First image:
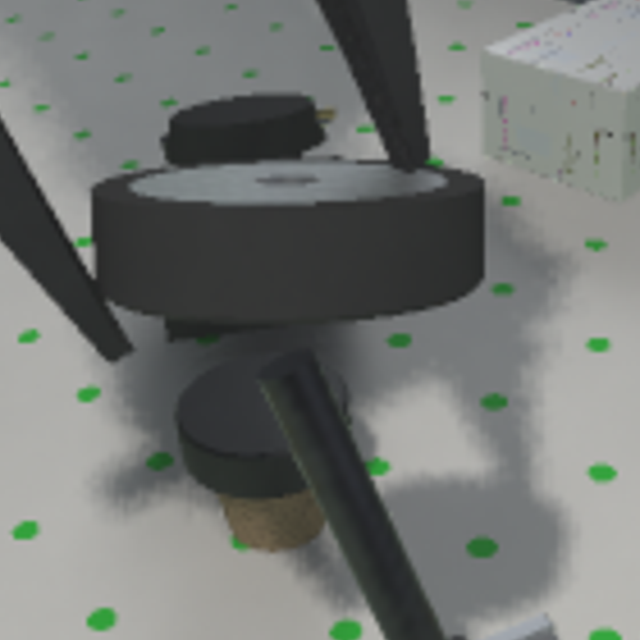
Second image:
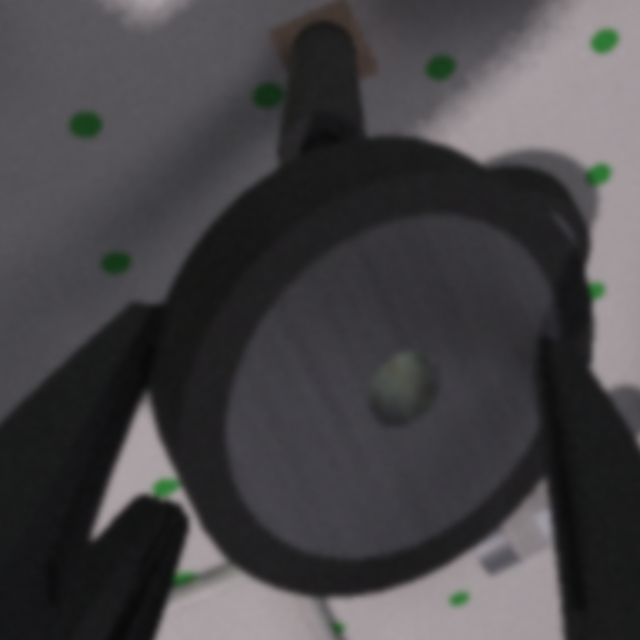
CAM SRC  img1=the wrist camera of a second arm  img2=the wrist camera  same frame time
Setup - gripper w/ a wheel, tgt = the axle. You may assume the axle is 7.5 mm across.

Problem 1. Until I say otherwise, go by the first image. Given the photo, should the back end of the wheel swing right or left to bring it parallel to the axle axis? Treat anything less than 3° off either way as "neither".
Left
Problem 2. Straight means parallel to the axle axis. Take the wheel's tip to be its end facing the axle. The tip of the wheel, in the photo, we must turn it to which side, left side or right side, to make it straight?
right
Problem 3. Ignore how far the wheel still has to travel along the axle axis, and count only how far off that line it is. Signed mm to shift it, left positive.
4 mm
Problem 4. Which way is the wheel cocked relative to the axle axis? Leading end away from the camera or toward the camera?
Toward
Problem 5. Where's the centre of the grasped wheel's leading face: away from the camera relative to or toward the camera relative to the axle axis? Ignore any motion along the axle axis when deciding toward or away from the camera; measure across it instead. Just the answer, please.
Toward
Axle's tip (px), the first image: (285, 364)
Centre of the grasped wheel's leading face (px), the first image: (289, 281)
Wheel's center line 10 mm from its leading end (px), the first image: (288, 195)
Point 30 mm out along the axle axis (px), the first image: (181, 136)
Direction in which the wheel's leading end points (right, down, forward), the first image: [-0.02, 0.95, 0.32]
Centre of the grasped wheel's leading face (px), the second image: (356, 334)
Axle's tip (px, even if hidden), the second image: (321, 272)
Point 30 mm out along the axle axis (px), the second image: (320, 398)
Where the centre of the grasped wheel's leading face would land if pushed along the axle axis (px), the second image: (354, 298)
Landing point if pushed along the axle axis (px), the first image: (321, 353)
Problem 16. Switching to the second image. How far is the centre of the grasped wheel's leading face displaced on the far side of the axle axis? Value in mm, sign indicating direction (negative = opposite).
3
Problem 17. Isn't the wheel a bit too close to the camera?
No
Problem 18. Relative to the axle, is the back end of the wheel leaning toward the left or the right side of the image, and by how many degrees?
Toward the right side, 22 degrees
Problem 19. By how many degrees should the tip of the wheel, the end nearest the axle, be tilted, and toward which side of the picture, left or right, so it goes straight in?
22° to the right
